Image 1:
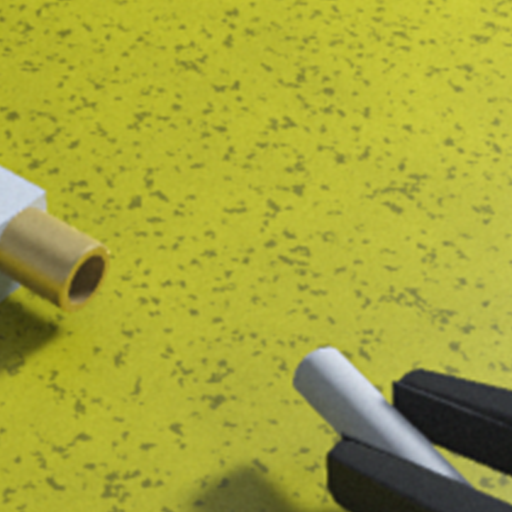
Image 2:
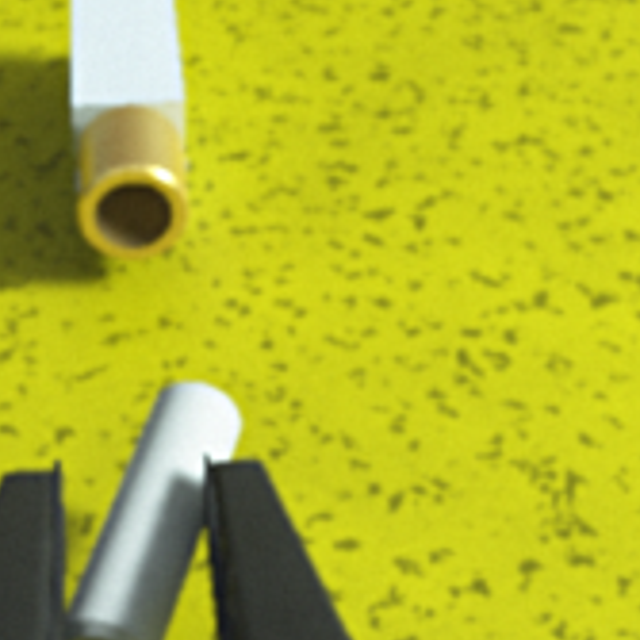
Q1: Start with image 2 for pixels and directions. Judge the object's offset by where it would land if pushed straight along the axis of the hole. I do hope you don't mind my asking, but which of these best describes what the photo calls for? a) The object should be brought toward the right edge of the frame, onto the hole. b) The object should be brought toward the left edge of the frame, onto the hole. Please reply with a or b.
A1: b
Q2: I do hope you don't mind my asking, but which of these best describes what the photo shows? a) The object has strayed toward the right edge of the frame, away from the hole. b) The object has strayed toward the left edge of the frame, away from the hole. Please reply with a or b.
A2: a
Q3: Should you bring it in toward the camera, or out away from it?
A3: Out away from it
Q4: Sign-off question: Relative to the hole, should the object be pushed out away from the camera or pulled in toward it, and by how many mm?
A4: Out away from the camera, 2.6 mm
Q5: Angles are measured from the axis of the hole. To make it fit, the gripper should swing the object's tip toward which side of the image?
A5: Left
